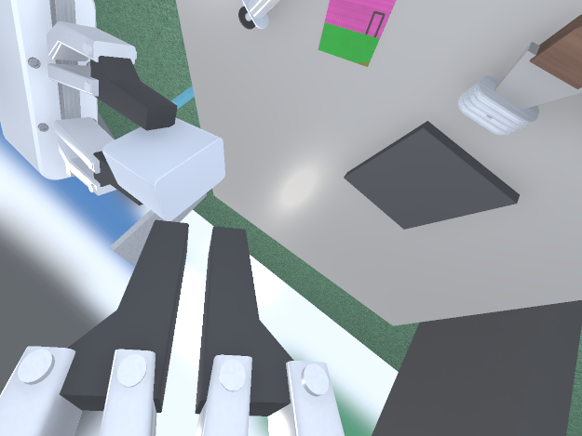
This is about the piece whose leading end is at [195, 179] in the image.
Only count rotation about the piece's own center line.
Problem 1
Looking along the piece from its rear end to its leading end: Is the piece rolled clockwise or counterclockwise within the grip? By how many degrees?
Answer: 20° clockwise
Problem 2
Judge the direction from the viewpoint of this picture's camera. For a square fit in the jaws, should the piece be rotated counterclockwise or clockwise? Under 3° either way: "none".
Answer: clockwise
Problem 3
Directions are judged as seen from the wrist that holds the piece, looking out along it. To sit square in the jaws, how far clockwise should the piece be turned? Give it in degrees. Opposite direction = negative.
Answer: -20
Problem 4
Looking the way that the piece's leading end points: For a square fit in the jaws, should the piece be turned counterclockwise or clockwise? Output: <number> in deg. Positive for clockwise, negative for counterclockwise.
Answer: -20
